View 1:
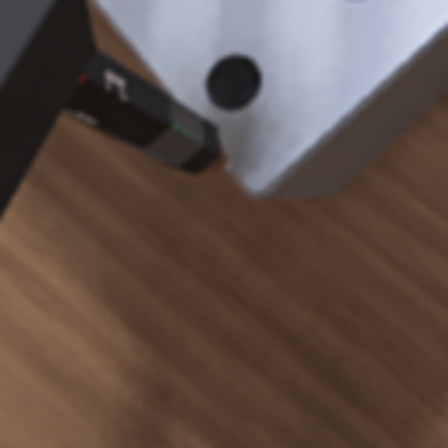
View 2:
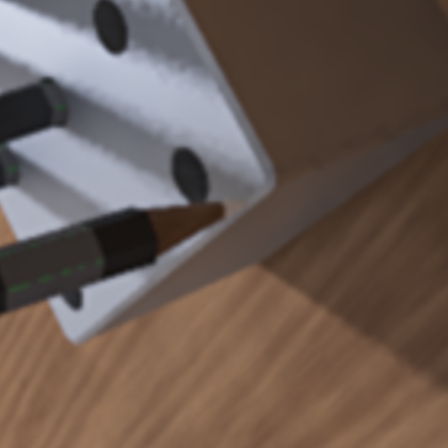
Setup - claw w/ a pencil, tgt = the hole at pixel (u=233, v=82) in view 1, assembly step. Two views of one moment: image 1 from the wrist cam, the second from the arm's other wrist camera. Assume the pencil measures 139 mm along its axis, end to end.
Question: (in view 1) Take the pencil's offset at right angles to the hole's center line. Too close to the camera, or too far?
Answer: Too close.

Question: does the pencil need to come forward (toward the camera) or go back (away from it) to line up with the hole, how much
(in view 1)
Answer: back, 3.1 mm

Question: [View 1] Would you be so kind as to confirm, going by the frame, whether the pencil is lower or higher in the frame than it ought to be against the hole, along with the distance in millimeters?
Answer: Lower, 15.7 mm

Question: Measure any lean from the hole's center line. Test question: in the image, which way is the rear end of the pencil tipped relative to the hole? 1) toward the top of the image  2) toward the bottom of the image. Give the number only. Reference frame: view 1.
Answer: 1
